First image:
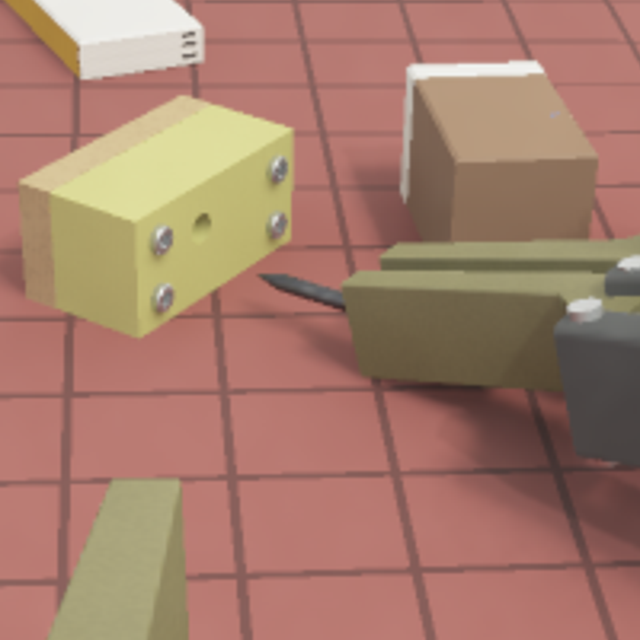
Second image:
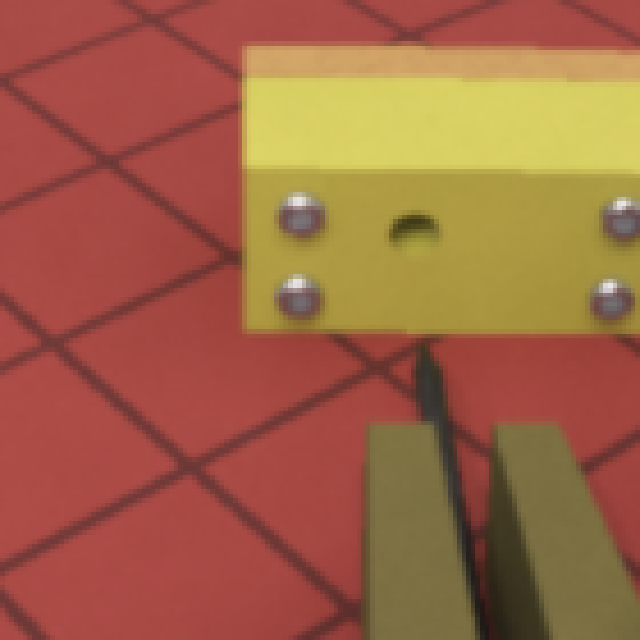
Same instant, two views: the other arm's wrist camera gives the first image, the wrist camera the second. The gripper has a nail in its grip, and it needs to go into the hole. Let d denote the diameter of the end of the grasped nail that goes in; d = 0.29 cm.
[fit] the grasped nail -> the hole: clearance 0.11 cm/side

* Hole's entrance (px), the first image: (201, 228)
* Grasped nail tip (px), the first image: (257, 274)
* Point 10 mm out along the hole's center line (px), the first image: (252, 245)
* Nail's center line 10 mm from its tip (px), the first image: (311, 291)
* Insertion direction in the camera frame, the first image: [-0.85, -0.35, 0.40]
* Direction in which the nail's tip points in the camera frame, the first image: [-0.87, -0.32, 0.37]
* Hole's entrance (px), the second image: (415, 234)
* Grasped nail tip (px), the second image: (422, 343)
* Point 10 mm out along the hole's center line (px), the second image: (422, 297)
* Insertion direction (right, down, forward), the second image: [0.00, -0.70, 0.71]
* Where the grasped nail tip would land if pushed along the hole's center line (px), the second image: (414, 274)
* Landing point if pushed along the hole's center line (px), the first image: (202, 255)
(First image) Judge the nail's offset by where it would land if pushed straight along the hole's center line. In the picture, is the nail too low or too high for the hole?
It's too low in the picture.
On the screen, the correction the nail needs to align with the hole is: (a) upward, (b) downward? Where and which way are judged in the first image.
(a) upward
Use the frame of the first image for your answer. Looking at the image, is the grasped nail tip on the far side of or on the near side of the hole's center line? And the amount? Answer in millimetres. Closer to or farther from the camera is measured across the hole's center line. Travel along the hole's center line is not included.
2.8 mm to the far side
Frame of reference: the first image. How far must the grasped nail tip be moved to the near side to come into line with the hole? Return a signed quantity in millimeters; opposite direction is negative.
2.8
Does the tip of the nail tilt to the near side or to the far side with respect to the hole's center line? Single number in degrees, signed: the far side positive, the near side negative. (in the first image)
-2
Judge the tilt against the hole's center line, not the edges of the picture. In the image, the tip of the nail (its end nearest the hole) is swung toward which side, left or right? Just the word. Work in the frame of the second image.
left
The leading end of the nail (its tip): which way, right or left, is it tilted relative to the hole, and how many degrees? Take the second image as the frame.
Left, 2°
